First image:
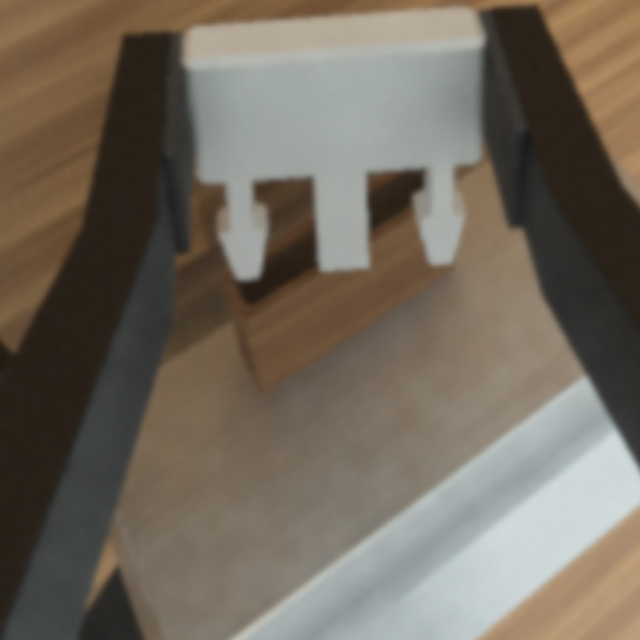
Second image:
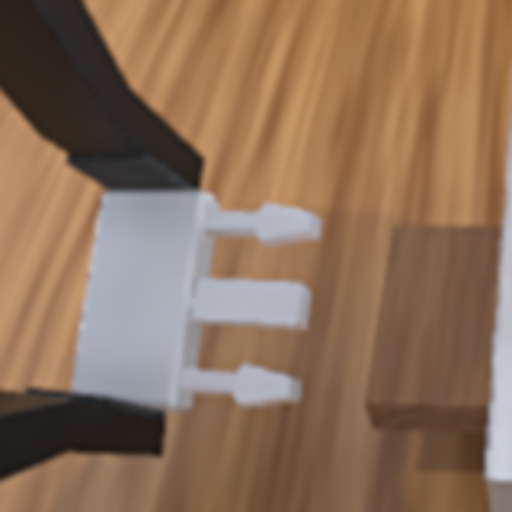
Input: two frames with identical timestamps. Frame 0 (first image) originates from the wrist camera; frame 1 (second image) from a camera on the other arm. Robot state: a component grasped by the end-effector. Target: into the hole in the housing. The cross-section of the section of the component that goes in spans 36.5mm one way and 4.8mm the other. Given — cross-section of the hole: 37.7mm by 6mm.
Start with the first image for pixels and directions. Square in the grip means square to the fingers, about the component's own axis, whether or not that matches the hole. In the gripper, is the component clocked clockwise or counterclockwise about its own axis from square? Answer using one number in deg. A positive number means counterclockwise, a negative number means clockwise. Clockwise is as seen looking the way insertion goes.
0.0

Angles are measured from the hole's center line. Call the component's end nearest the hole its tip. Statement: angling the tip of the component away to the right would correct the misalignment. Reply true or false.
true

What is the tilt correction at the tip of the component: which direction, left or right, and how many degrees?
Right, 3.6°

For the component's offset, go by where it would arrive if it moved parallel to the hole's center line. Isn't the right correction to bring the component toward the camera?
No

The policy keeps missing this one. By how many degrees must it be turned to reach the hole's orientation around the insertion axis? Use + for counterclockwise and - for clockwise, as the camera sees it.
26.0°

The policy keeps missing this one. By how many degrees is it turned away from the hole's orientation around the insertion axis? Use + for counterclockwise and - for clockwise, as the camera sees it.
-26.0°

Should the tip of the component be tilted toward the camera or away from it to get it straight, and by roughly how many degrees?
Away from the camera, 6.7°
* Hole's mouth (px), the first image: (338, 230)
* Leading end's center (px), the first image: (343, 257)
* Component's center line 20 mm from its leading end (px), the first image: (338, 163)
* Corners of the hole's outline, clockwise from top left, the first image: (230, 276), (421, 160), (441, 187), (247, 308)
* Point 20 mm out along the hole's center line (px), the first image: (328, 158)
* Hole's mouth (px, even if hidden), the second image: (383, 322)
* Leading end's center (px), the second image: (304, 306)
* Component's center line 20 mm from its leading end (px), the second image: (204, 301)
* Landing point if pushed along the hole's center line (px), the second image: (370, 307)
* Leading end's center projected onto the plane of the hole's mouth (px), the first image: (348, 298)

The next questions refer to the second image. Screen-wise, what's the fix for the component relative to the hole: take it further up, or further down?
Take it further down on the screen.

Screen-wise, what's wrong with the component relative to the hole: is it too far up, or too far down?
It's too far up on the screen.

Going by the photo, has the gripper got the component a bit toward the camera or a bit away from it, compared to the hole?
A bit toward the camera, 10.9 mm.

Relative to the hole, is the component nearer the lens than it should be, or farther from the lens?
Nearer

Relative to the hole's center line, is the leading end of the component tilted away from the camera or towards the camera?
Towards

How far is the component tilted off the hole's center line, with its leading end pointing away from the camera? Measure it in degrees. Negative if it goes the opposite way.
-7.3

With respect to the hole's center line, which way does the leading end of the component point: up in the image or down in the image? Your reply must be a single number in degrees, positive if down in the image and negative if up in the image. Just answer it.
1.9
